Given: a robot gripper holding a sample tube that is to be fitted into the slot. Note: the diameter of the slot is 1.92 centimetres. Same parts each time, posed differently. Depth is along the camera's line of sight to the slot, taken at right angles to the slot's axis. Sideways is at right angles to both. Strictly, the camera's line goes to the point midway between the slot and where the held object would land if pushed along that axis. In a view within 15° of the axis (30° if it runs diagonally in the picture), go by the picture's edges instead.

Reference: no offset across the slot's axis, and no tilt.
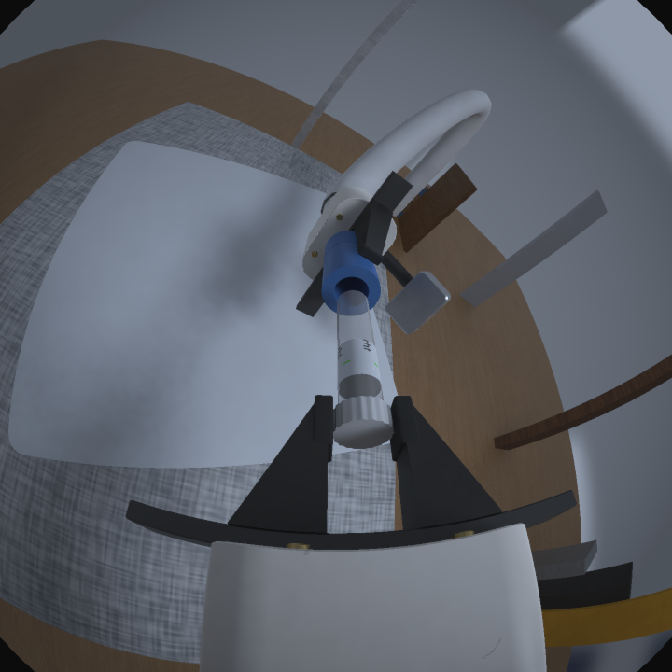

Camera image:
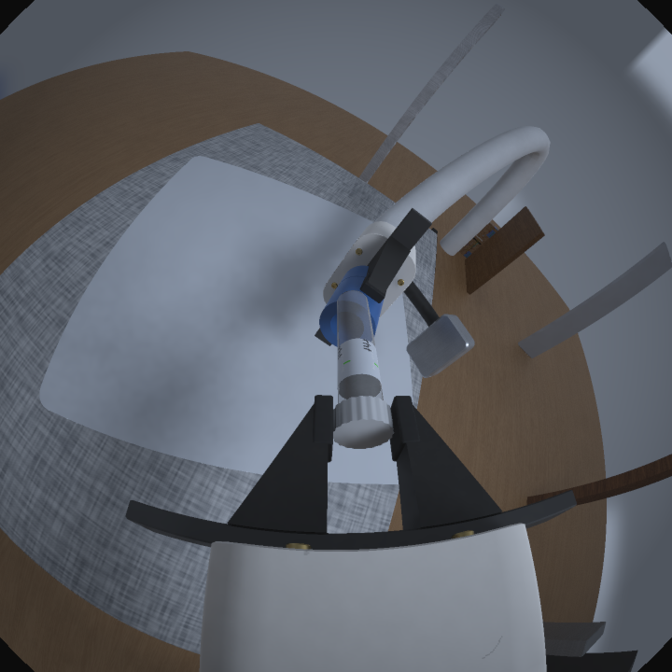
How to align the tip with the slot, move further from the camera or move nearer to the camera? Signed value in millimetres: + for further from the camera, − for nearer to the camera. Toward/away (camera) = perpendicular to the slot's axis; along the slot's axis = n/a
16.8
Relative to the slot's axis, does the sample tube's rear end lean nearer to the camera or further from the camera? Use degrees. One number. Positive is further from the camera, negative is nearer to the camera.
1
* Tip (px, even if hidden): (352, 302)
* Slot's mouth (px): (347, 326)
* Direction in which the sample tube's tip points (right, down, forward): [0.00, -0.65, 0.76]
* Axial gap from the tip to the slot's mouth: 2.5 mm

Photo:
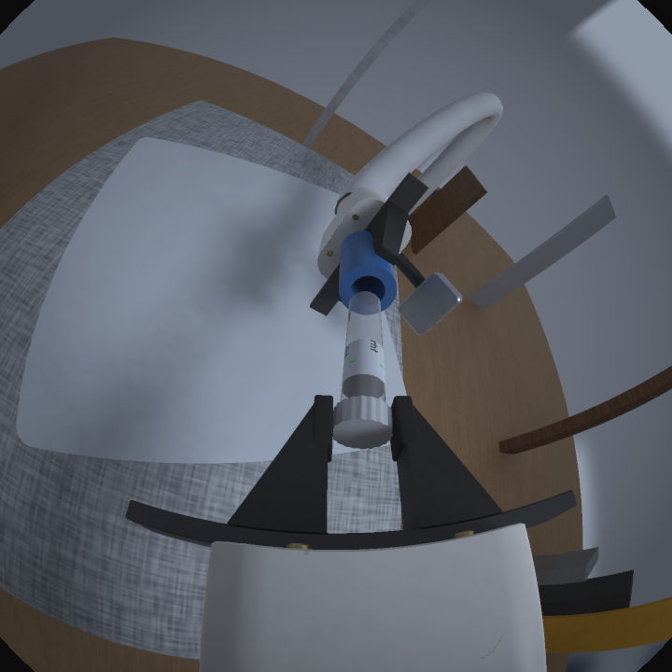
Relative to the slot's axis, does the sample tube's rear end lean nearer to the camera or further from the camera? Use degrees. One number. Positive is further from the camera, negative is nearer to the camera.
-1
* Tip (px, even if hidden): (364, 303)
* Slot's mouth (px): (368, 291)
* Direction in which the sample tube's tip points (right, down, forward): [0.09, -0.64, 0.76]
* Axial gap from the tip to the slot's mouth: 12.0 mm

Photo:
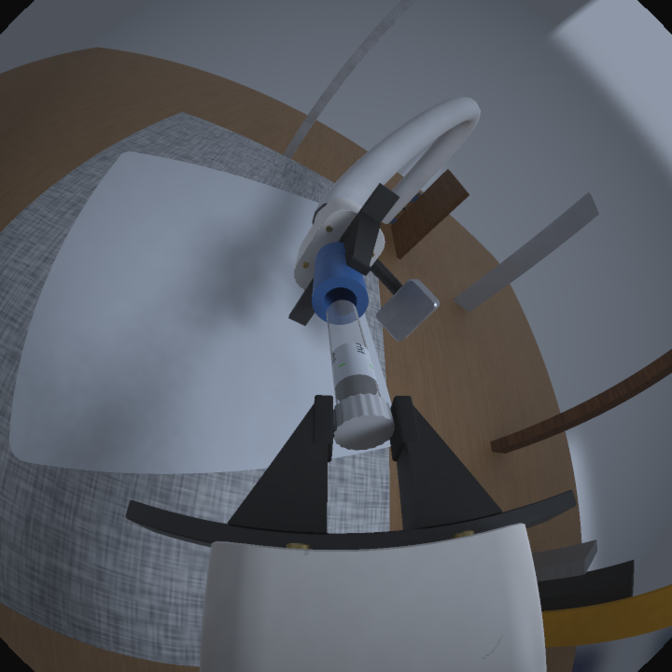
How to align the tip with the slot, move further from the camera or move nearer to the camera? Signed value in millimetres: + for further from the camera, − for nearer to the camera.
2.0
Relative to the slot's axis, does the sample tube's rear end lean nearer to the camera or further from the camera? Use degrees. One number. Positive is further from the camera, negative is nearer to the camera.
-3
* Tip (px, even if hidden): (341, 312)
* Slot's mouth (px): (340, 302)
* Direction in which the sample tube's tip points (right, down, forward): [-0.08, -0.58, 0.81]
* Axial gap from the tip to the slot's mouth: 13.6 mm

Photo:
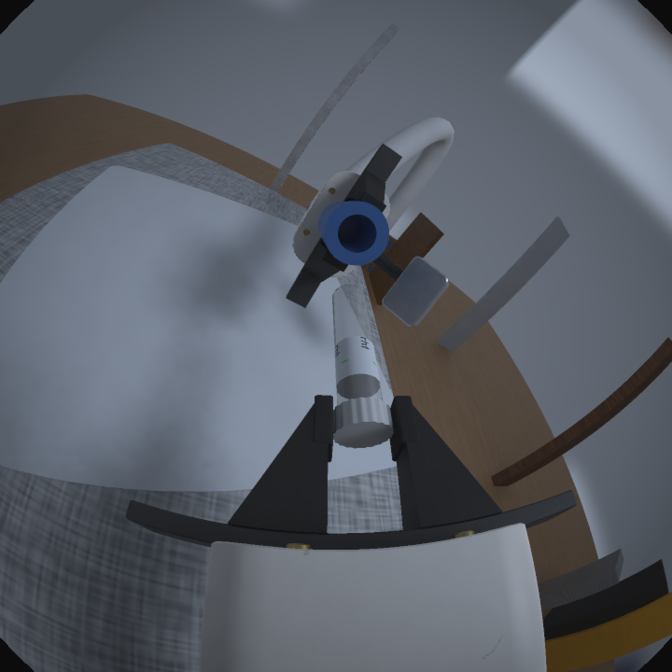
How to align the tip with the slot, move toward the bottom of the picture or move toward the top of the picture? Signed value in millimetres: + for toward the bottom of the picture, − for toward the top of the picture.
-31.4
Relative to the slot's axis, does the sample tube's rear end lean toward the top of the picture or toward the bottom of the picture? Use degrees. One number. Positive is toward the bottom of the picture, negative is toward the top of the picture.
17
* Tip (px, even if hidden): (347, 296)
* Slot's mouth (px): (357, 233)
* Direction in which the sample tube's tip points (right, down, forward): [-0.04, -0.69, 0.72]
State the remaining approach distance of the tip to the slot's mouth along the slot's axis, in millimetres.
Unclear when looking along the axis: probably 0 to 11 mm. A look from the side would settle it.

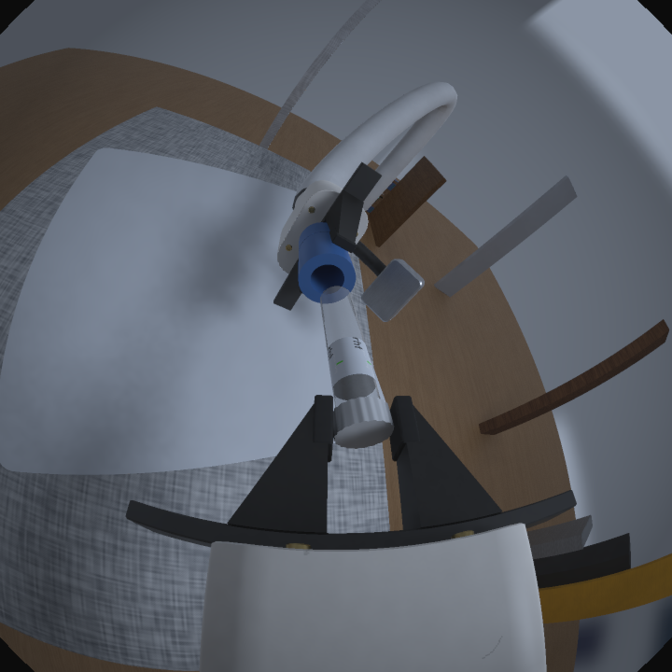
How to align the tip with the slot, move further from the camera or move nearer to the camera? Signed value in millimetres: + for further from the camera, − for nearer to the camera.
-1.0
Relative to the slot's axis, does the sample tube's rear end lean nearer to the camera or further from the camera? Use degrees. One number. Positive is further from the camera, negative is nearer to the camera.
2
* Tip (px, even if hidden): (335, 298)
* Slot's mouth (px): (327, 279)
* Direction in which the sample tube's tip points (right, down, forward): [-0.12, -0.68, 0.72]
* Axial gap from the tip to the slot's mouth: 18.4 mm

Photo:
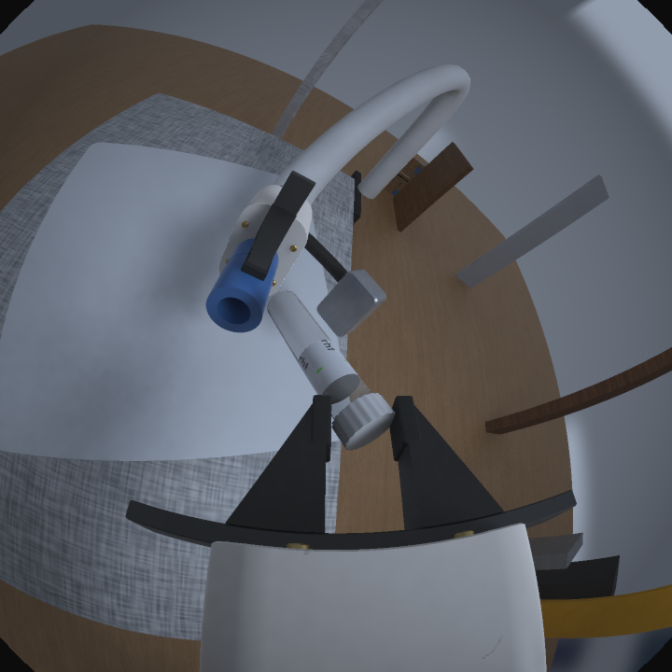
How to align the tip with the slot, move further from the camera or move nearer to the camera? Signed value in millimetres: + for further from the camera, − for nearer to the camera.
20.4
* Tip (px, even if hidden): (282, 304)
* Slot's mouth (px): (233, 311)
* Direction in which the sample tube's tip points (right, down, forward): [-0.50, -0.62, 0.61]
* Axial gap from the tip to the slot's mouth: 6.0 mm

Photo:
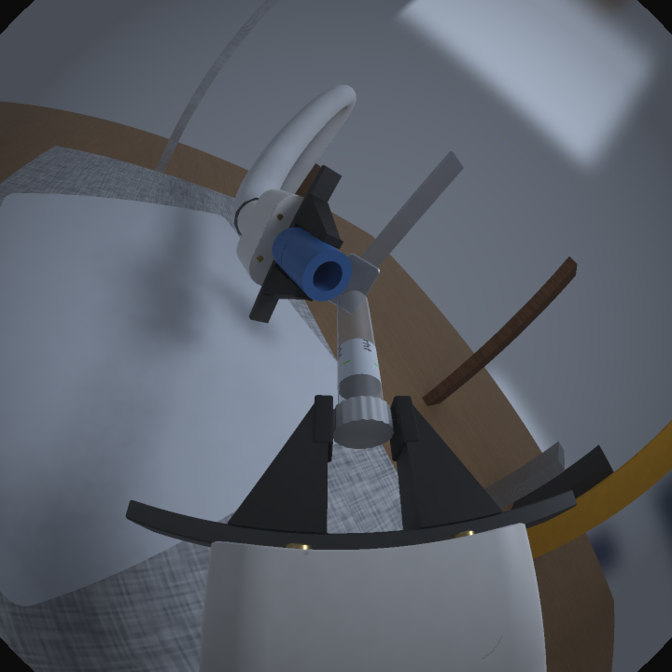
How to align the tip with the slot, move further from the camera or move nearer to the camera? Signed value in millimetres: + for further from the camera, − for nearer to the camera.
-2.1
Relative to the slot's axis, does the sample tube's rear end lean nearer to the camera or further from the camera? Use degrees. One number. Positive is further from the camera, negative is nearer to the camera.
-19
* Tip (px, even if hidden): (352, 302)
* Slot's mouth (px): (328, 276)
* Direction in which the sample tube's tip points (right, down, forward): [0.00, -0.65, 0.76]
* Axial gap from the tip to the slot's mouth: 26.9 mm
